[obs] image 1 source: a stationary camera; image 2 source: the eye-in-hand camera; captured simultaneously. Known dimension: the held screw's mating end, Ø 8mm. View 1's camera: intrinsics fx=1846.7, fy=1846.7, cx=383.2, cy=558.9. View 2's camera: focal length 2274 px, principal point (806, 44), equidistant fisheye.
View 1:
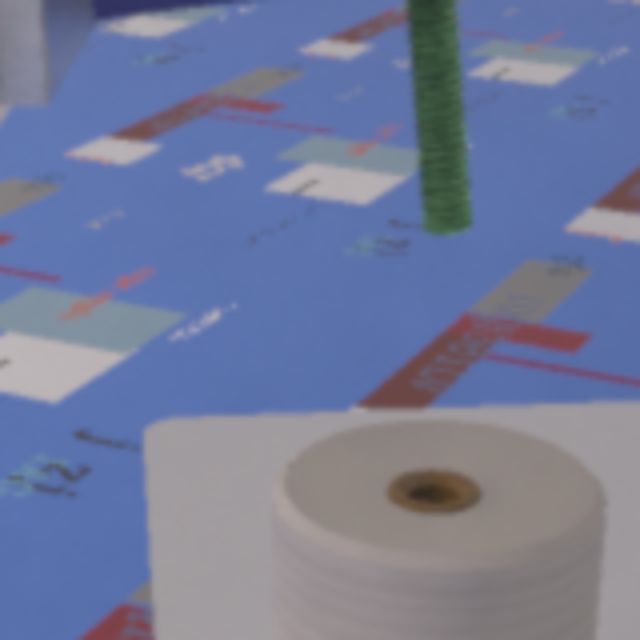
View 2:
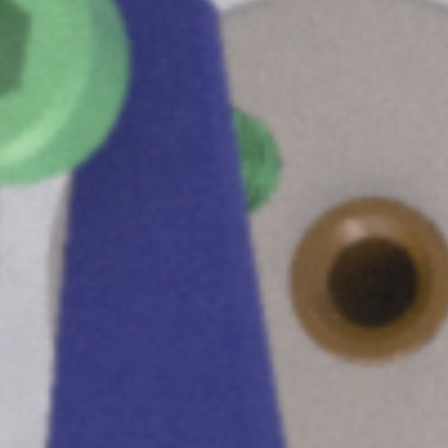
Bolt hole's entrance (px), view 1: (434, 487)
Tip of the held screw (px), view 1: (447, 228)
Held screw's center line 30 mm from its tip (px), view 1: (432, 24)
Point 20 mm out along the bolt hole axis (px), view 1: (438, 370)
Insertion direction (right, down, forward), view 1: [-0.02, 0.88, 0.47]
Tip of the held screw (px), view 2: (230, 166)
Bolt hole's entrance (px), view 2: (370, 279)
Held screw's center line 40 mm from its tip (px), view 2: (47, 82)
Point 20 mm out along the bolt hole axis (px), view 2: (323, 236)
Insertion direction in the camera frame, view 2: [0.00, 0.27, 0.96]
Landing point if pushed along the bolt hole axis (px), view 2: (345, 270)
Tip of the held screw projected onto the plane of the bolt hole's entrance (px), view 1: (438, 481)
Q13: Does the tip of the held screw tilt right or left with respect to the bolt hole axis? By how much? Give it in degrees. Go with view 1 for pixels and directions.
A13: Right, 6 degrees
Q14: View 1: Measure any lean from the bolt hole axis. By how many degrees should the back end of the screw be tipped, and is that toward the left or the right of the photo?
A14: 6°, toward the right.
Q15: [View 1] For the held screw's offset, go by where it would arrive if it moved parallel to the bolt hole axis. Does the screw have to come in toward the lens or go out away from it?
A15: in
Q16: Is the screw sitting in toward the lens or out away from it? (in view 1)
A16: out
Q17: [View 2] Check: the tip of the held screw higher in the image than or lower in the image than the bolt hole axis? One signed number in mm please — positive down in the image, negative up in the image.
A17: -0.7
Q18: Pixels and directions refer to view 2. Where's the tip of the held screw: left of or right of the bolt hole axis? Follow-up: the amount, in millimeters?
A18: Left, 2.3 mm
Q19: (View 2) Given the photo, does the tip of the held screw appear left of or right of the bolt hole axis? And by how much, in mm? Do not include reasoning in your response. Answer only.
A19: Left, 2.3 mm
